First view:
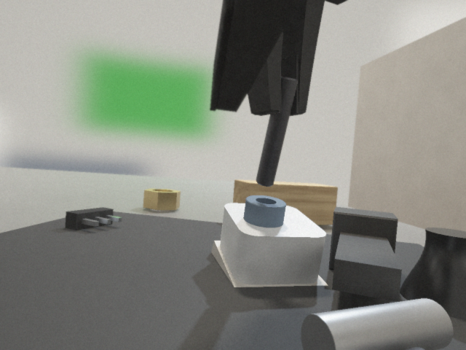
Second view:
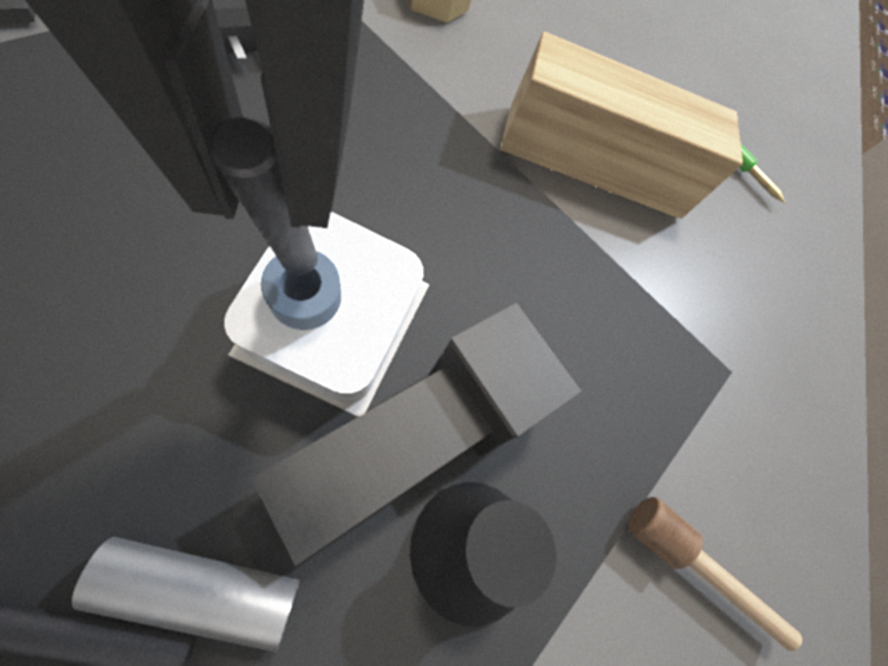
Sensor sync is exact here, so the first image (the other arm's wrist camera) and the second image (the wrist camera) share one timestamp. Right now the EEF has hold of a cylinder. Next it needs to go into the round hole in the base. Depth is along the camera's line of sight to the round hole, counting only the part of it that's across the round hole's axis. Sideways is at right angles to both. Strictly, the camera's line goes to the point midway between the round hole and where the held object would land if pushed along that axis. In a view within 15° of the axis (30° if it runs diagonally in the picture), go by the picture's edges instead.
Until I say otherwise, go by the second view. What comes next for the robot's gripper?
Tilt the cylinder's back end 3° right and 7° to the far side, pivoting on its tip. Shift the cylinder 1.6 mm left and 3.3 mm to the near side. Then push it straight in.

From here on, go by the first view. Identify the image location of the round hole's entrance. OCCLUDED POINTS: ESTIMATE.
(266, 200)

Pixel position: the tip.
(264, 183)

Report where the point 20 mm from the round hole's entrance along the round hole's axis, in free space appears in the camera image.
(271, 165)

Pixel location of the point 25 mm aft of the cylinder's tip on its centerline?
(274, 140)

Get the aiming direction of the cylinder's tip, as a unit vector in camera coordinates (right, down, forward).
[-0.18, 0.93, 0.31]

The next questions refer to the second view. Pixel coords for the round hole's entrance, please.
(301, 282)

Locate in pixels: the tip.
(299, 258)

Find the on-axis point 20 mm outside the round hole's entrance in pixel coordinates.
(291, 253)

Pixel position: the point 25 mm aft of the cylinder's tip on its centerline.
(282, 224)

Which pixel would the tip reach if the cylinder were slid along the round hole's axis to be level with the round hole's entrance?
(303, 270)

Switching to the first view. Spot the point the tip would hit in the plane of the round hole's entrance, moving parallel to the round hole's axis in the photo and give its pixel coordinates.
(262, 199)
